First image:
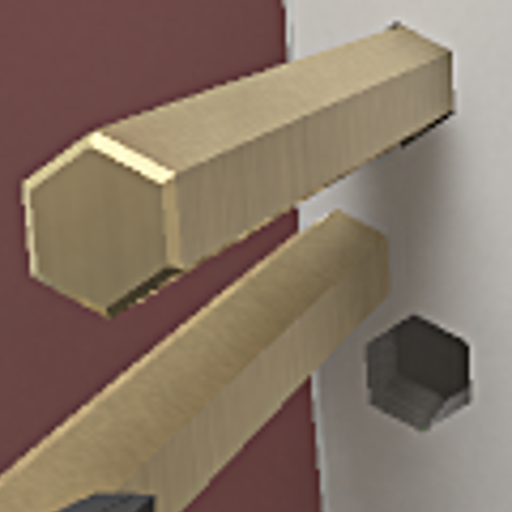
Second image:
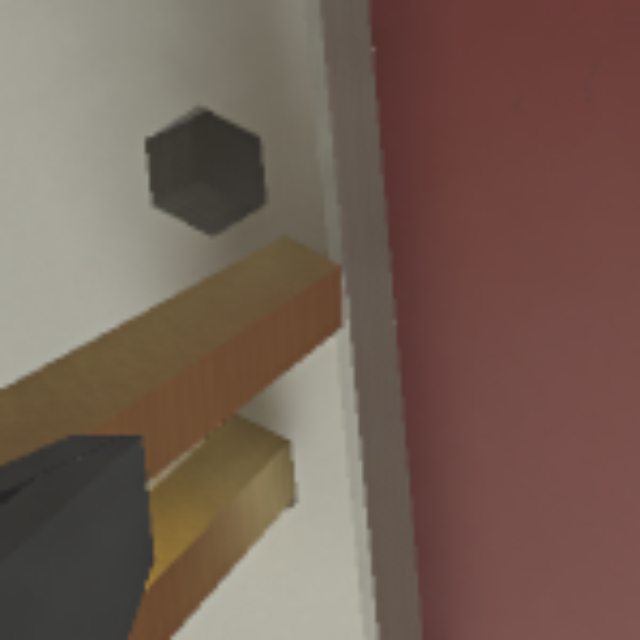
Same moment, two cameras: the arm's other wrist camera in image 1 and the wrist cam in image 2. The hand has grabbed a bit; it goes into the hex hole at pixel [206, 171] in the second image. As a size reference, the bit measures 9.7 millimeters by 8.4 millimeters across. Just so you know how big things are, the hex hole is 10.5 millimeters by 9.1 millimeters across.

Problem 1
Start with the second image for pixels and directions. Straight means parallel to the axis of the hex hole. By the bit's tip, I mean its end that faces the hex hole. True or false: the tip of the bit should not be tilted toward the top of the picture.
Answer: False
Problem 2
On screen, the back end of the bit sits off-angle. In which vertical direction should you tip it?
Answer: Down
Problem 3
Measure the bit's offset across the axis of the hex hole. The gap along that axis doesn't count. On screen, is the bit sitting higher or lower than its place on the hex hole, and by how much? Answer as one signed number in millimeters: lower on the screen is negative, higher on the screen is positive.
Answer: -10 mm
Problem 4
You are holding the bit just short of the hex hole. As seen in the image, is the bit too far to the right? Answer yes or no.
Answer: Yes
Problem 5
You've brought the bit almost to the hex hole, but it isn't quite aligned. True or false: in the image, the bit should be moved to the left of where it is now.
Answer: True
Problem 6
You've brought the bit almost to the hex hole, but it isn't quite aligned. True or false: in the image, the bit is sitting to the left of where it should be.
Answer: False
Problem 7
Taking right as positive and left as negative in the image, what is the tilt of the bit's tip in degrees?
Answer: -2.3°
